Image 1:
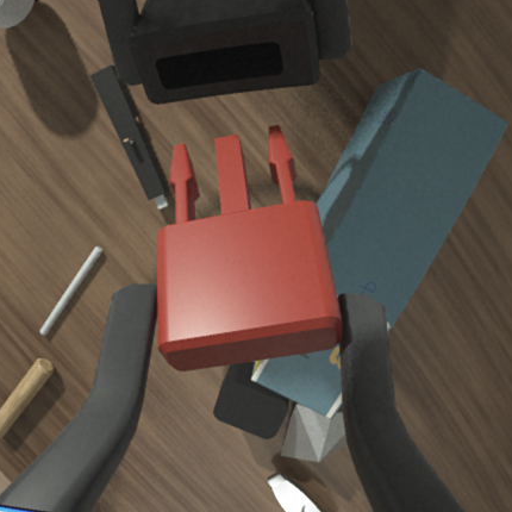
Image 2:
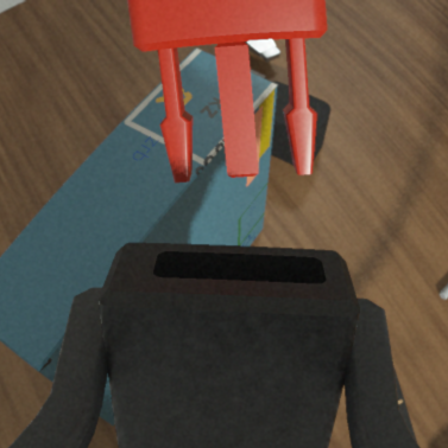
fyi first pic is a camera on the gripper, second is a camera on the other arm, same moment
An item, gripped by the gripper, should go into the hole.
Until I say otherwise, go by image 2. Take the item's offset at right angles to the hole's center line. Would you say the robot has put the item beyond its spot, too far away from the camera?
Yes

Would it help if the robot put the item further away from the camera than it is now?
No

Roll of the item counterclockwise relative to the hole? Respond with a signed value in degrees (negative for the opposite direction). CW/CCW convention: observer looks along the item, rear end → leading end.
1

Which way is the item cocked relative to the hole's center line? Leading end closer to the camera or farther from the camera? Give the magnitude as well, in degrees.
closer, 6°

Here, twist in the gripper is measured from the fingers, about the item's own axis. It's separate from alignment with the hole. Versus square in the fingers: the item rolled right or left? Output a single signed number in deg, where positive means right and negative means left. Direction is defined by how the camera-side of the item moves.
11
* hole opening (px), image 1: (219, 65)
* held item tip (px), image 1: (229, 146)
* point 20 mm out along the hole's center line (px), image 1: (211, 133)
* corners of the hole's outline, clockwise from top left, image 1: (153, 59), (279, 40), (284, 74), (163, 90)
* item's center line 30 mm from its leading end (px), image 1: (245, 290)
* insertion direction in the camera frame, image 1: [0.08, -0.83, 0.55]
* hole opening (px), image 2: (239, 266)
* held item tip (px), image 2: (242, 172)
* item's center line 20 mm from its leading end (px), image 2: (229, 28)
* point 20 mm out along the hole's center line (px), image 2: (245, 113)
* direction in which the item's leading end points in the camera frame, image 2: [0.12, 0.85, 0.51]
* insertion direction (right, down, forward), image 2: [0.02, 0.79, 0.61]
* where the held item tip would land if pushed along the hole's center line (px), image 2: (240, 226)
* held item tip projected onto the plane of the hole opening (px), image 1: (231, 119)

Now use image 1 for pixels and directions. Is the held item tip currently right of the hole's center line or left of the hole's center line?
right

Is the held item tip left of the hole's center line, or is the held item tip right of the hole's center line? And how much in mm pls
right, 3.0 mm
